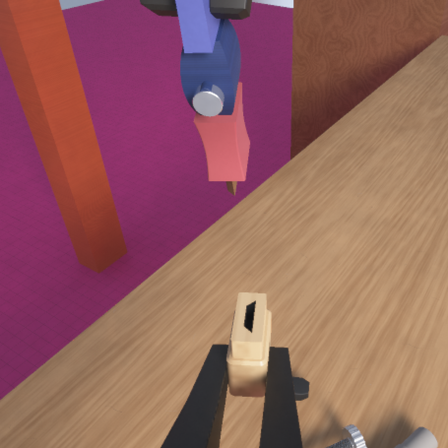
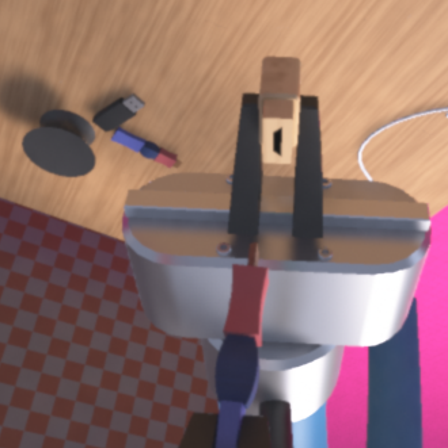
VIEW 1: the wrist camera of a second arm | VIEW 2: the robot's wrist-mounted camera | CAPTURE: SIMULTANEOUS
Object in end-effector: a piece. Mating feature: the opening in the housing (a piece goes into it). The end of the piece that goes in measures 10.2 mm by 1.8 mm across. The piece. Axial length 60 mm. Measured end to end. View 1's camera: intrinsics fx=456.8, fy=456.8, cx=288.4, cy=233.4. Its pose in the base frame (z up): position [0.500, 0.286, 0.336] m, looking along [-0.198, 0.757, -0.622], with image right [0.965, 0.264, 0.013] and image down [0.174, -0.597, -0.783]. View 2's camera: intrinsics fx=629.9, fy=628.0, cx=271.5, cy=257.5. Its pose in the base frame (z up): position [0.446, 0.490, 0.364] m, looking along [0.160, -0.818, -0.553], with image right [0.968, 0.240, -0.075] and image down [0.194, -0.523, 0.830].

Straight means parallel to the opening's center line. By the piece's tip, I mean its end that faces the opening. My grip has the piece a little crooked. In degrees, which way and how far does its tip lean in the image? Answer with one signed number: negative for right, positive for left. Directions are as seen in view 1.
-5°
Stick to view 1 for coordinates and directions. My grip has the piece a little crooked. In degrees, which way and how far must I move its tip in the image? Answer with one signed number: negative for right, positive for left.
5°
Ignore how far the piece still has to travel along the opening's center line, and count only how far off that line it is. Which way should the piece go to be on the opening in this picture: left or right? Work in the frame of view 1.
right
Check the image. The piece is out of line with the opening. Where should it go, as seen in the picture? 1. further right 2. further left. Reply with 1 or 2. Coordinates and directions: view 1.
1
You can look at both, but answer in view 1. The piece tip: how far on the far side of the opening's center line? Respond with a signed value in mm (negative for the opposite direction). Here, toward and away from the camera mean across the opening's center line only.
6.0
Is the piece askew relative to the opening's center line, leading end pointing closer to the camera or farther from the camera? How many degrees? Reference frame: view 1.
Farther, 13°
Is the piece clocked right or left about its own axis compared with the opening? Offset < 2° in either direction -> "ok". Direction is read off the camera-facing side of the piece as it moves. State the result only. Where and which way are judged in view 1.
ok
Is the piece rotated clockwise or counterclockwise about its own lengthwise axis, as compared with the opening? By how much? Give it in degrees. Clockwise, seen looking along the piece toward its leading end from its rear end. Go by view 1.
0°
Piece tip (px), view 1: (233, 180)
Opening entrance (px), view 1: (249, 315)
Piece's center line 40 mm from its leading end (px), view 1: (200, 5)
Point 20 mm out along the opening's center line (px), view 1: (248, 261)
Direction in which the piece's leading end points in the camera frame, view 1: [0.03, 0.61, 0.79]
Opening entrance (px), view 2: (277, 142)
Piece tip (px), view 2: (254, 249)
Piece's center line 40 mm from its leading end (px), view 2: (231, 423)
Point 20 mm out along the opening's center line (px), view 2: (273, 198)
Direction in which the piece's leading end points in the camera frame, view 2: [0.11, -0.94, 0.33]
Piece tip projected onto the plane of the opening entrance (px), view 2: (264, 126)
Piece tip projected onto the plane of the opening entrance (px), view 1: (238, 300)
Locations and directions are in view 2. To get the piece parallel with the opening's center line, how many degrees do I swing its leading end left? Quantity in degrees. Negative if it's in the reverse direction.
3
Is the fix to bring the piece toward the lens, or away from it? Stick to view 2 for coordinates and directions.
Away from the lens, 5.4 mm.
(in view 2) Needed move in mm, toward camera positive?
-5.4 mm
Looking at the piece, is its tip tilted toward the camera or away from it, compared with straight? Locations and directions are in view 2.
toward
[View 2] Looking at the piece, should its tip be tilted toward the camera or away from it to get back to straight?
away
